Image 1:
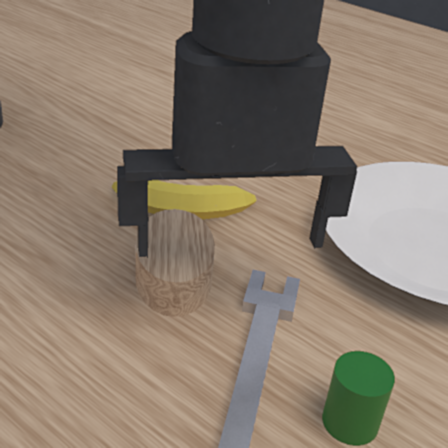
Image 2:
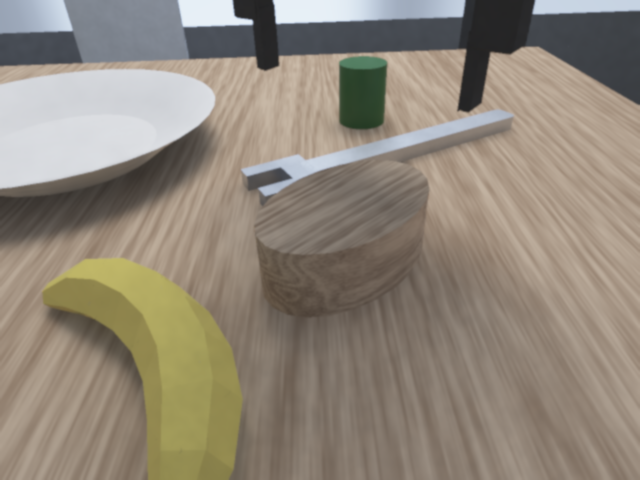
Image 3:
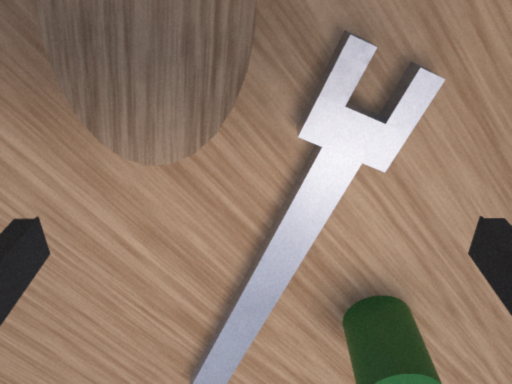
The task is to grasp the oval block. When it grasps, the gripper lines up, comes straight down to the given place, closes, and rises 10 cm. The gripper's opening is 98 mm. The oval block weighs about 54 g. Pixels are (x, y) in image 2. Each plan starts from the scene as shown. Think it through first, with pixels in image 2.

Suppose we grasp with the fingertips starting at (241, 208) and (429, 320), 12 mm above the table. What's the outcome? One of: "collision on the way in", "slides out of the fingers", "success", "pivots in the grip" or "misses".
Way in: clear.
The fingers overlap it by 16 mm from their tips.
Width at the pads: 48 mm
Once gripped, the pads press on it about 15° from head-on.
Weight: about 54 g
Center of mass: (346, 230), 16 mm horizontally from the middle of where it's gripped
The pads can hold that.
Answer: success

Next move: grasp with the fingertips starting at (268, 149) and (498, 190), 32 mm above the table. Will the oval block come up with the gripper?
Way in: clear.
Between the pads: nothing. They close 4 mm short of it.
Answer: No.

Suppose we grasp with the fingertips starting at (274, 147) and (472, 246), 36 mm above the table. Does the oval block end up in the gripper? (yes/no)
Way in: clear.
Between the pads: nothing. They close 8 mm short of it.
Answer: no

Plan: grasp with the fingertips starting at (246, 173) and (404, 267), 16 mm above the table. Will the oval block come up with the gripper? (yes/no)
Way in: clear.
The fingers overlap it by 12 mm from their tips.
Width at the pads: 51 mm
Once gripped, the pads press on it head-on.
Weight: about 54 g
Center of mass: (346, 230), 3 mm horizontally from the middle of where it's gripped
The pads can hold that.
Answer: yes

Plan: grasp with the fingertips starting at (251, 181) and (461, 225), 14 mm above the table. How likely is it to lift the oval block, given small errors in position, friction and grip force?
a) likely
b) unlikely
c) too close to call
Way in: clear.
The fingers overlap it by 14 mm from their tips.
Width at the pads: 45 mm
Once gripped, the pads press on it about 20° from head-on.
Weight: about 54 g
Center of mass: (346, 230), 21 mm horizontally from the middle of where it's gripped
The pads can hold that.
Answer: a
